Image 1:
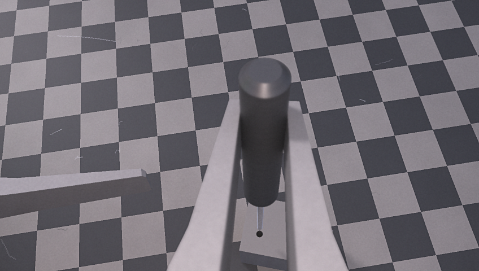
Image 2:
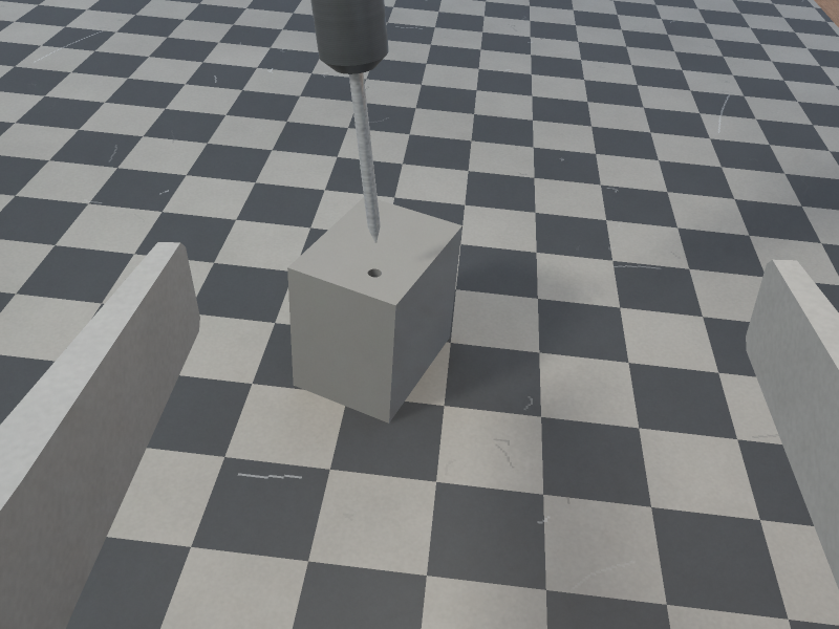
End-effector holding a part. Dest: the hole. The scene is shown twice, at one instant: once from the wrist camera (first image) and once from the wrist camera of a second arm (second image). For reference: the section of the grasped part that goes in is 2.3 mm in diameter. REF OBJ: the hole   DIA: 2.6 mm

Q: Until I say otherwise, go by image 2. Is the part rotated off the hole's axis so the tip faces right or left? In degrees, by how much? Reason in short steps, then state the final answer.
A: Tip at [375, 242]
30 mm back along its center line: [356, 77]
If it were straight, that would be at [381, 80]
The difference has a component of 25.3 px left
At about 6.51 px/mm, that's 25.3 / 6.51 = 3.9 mm
Its back end leans asin(3.9 / 30) = 7° that way, so its tip points right
=> Right, 7°

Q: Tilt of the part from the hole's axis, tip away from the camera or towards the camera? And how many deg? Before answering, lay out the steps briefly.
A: If it were straight, the part would be seen about 56° from end-on
It's seen about 59° from end-on
Its back end leans 59 - 56 = 3° away from the camera, so its tip points towards the camera
=> Towards, 3°
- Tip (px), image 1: [259, 230]
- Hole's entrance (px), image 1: [259, 234]
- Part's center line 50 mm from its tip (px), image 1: [261, 165]
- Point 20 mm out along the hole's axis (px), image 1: [260, 221]
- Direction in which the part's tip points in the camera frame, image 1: [0.03, 0.54, 0.84]
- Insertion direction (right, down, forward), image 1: [0.03, 0.43, 0.90]
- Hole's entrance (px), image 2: [374, 273]
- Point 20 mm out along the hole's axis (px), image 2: [378, 176]
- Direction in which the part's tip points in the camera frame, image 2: [0.06, 0.79, 0.60]
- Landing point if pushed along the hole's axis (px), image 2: [374, 273]
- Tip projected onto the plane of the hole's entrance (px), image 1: [259, 233]
